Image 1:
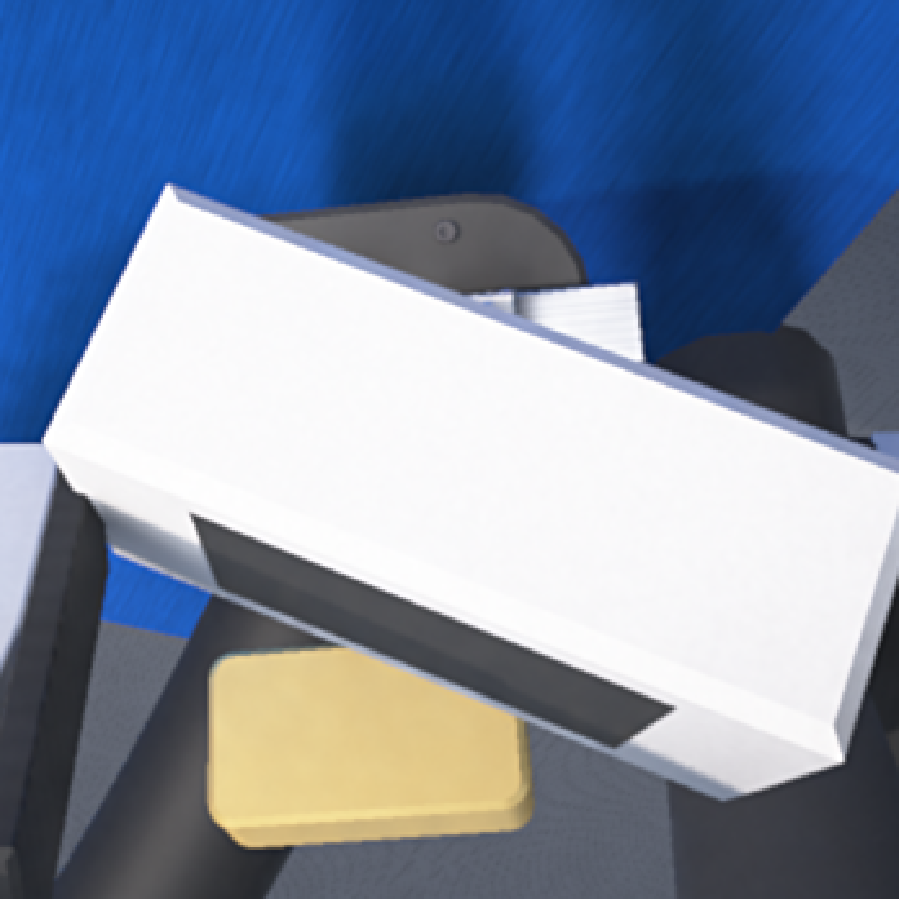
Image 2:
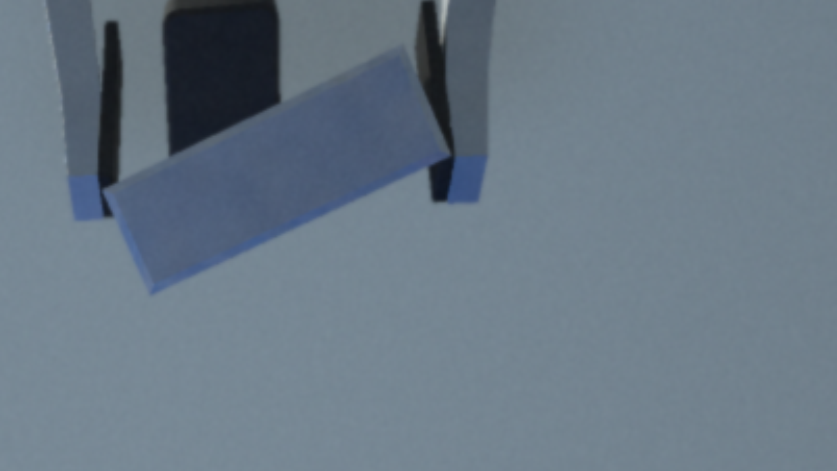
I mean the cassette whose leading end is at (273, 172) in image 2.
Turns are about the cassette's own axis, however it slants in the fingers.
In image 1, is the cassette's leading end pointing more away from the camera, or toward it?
away

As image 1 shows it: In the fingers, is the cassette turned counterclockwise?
no

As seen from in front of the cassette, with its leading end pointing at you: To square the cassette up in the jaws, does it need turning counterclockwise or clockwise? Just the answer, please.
clockwise

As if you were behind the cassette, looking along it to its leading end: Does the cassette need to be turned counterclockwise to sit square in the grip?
yes
